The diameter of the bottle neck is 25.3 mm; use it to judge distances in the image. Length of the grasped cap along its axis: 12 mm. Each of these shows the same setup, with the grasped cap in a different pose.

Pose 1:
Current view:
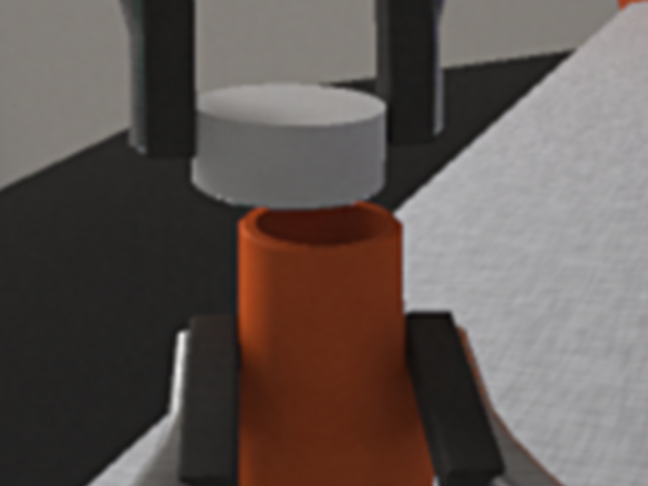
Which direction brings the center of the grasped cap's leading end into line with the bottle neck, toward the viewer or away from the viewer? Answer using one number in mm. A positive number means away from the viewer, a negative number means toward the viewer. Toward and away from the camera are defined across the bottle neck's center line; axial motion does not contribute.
-1.9
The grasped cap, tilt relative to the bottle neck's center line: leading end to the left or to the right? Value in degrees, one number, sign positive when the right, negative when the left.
-1.3
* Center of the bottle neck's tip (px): (321, 221)
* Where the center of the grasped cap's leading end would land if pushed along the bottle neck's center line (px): (288, 217)
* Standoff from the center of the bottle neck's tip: 6.2 mm

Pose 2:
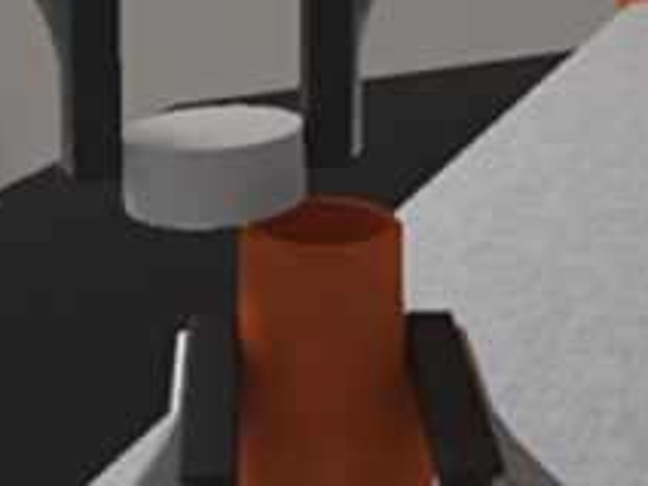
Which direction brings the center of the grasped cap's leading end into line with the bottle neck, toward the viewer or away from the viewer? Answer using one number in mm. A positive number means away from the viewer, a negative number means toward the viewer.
-9.8
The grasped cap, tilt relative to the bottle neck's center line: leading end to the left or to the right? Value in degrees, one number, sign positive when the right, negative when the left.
+2.9
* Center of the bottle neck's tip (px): (321, 221)
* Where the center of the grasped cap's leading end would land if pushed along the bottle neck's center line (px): (216, 202)
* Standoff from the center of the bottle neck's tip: 0.9 mm
